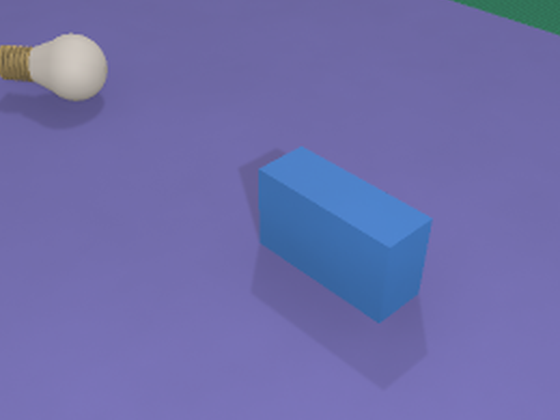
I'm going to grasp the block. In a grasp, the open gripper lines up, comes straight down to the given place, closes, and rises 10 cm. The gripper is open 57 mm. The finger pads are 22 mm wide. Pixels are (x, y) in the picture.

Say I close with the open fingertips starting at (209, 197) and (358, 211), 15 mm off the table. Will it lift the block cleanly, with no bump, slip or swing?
No
